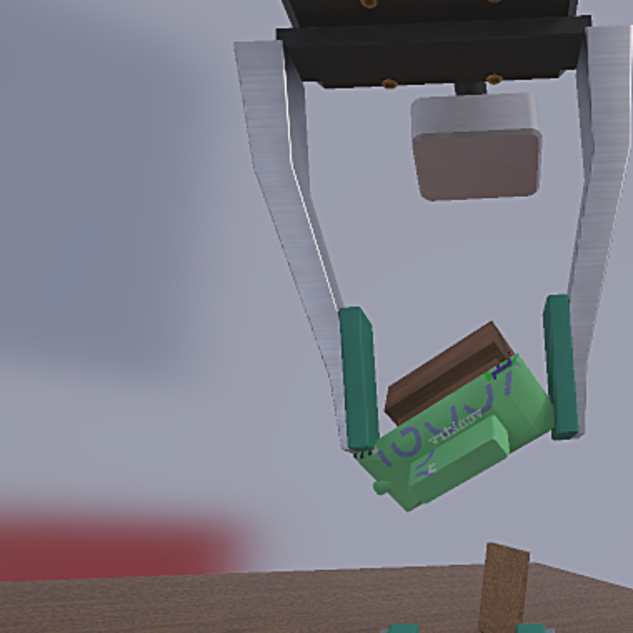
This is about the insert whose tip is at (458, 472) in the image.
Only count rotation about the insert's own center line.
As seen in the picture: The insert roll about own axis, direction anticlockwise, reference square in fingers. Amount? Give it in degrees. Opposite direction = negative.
30

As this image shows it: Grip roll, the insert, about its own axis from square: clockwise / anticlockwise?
anticlockwise
